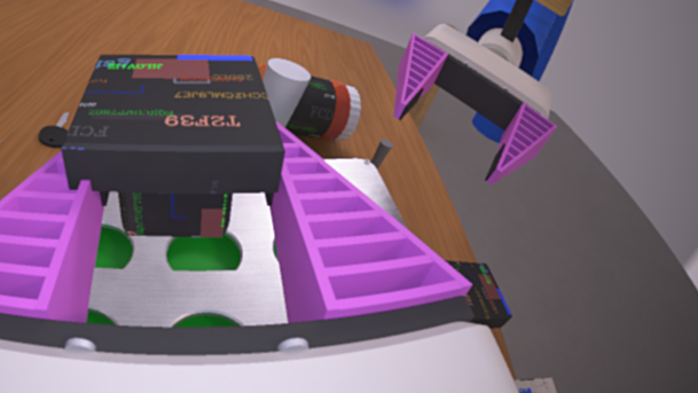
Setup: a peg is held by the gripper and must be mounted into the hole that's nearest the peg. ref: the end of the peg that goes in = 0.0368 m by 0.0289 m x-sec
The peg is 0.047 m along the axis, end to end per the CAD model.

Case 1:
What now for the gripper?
Shift the peg 14.4 mm to the right and 8.1 mm toward the viewer. Then slide it straight in.
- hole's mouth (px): (207, 347)
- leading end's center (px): (175, 213)
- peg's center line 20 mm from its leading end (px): (175, 168)
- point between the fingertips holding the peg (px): (186, 132)
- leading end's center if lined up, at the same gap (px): (218, 233)
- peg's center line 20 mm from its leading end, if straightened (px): (175, 168)
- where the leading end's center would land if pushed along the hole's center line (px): (176, 331)
